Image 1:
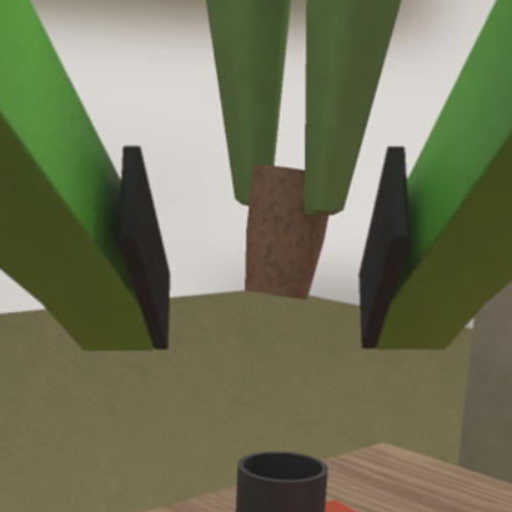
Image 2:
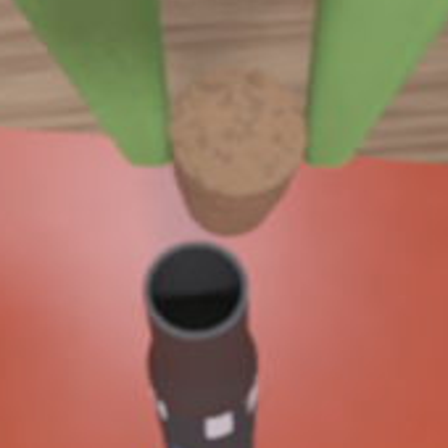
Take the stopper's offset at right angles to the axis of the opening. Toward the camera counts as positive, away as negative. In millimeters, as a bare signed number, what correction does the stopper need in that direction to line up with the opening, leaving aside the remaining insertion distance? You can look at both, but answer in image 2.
-1.1

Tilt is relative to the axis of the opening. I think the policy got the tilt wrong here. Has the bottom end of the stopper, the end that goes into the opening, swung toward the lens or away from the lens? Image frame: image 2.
away

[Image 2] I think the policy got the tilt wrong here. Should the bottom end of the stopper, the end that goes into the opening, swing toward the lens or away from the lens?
toward

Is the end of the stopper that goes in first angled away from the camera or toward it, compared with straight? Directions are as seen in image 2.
away

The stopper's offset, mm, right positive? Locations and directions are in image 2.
7.5 mm

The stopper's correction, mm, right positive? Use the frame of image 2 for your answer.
-7.5 mm

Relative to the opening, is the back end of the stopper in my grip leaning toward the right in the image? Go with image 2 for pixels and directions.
Yes

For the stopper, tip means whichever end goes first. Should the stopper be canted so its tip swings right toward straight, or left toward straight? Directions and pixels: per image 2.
Right

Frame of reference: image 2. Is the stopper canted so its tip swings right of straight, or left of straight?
Left
